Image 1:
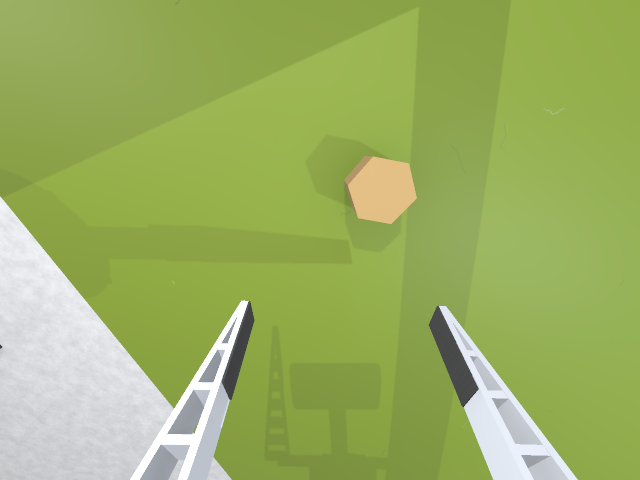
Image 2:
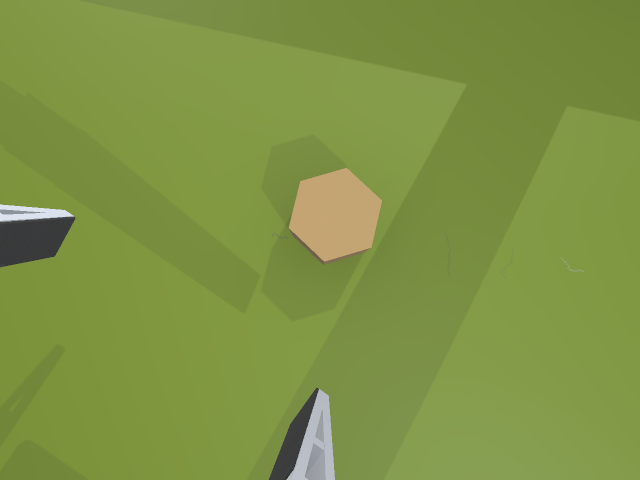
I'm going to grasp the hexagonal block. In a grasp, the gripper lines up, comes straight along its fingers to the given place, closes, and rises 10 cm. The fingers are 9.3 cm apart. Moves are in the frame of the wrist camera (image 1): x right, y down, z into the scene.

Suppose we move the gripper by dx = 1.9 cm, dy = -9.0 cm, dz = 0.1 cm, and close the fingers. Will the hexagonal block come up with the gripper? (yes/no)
no

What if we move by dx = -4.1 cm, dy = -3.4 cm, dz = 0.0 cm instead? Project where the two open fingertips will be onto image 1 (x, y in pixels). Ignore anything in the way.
(174, 244) and (353, 248)

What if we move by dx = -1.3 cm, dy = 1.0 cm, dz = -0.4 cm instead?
(225, 332) and (410, 337)
